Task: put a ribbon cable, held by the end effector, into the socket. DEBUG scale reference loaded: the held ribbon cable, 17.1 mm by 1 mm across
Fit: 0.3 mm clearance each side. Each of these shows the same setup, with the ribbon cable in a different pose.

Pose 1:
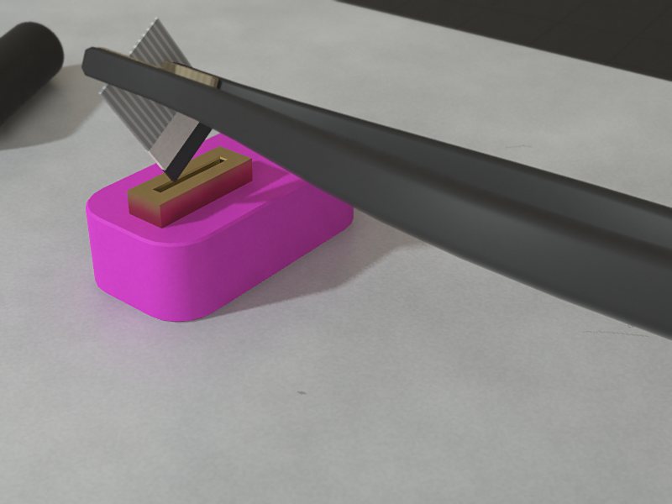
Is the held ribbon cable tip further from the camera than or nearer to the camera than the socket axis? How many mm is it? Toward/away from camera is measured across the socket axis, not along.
1.9 mm nearer

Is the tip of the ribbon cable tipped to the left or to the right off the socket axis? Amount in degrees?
24° right

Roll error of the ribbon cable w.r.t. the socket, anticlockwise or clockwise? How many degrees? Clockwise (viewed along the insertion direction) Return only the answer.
1° anticlockwise

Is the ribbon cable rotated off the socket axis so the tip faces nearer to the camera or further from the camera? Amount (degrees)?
24° further

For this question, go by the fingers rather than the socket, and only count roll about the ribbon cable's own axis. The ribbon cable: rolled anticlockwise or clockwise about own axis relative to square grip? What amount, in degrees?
3° anticlockwise

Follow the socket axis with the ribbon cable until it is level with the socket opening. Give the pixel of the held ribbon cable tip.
(200, 177)

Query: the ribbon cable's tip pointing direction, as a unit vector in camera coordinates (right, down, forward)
[0.34, 0.50, 0.80]

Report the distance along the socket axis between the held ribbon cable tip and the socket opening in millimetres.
6.8 mm

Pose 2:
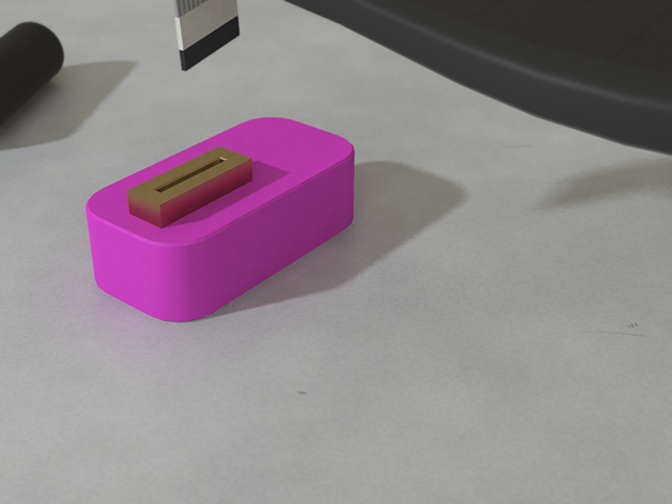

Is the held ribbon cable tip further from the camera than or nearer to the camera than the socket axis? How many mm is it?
0.4 mm further

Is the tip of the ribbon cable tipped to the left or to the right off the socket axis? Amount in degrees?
3° right

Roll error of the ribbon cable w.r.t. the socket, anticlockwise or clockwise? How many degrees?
9° anticlockwise

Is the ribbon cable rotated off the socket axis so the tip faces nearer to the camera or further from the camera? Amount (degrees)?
4° further

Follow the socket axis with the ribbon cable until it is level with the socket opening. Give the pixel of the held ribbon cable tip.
(218, 171)

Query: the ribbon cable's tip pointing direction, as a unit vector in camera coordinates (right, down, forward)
[0.04, 0.81, 0.58]

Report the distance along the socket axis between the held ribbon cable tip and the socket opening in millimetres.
24.4 mm

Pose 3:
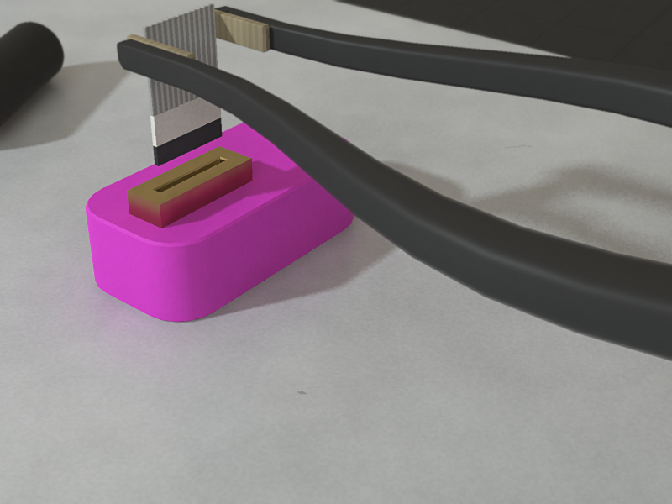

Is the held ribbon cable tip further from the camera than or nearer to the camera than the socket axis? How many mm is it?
0.0 mm

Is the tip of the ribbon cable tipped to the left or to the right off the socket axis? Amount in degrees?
0°

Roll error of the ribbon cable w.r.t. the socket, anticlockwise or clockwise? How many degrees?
0°

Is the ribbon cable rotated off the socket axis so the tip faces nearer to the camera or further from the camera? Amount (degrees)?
0°

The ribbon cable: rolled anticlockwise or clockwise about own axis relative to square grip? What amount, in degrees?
0°

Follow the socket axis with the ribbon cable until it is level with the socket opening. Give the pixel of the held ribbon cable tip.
(191, 173)

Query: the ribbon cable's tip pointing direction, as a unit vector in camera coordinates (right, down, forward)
[-0.01, 0.86, 0.52]

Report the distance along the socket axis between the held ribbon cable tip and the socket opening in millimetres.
5.1 mm

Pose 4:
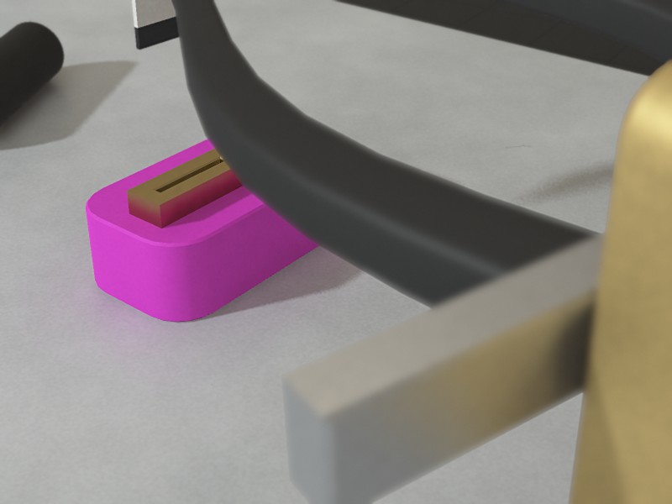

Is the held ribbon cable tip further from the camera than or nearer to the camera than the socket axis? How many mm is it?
1.6 mm further

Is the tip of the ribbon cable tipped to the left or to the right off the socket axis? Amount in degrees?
0°

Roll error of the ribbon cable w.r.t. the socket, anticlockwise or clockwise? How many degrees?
4° clockwise

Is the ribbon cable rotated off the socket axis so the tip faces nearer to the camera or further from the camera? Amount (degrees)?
0°

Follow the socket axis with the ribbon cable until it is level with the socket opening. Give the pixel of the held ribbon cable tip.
(185, 170)

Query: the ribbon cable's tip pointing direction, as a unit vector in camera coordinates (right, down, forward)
[-0.01, 0.86, 0.52]

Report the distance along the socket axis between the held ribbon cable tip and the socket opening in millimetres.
27.1 mm

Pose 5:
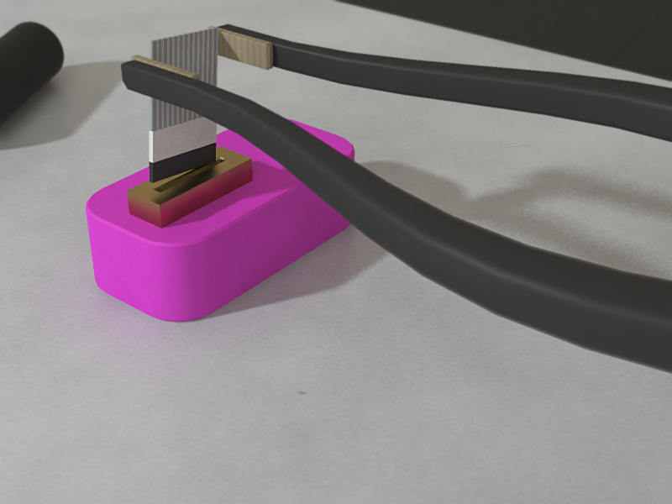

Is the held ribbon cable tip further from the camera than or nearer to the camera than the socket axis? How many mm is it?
1.0 mm nearer

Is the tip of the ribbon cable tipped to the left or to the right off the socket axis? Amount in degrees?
5° left

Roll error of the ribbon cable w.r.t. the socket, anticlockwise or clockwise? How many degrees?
1° anticlockwise

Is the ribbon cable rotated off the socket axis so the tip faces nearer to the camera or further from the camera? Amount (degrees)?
6° nearer

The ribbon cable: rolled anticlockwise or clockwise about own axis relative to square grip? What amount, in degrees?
0°

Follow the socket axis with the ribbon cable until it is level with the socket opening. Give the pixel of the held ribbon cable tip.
(183, 176)

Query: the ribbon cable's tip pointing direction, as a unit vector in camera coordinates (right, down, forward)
[-0.07, 0.90, 0.42]

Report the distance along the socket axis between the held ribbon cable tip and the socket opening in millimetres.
1.2 mm
